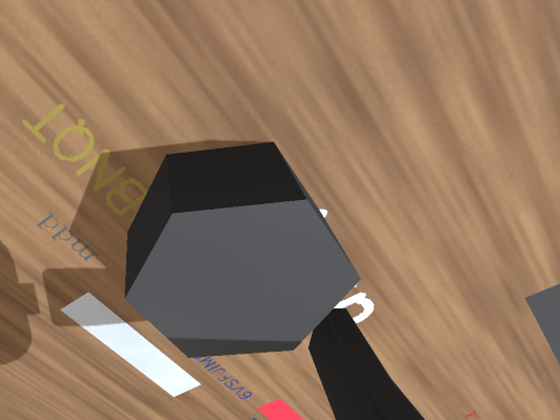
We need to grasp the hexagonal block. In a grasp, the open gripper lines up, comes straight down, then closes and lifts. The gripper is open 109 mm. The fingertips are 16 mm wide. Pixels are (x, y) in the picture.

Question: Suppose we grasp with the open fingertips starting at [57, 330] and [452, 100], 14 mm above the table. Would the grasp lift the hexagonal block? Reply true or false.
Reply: true
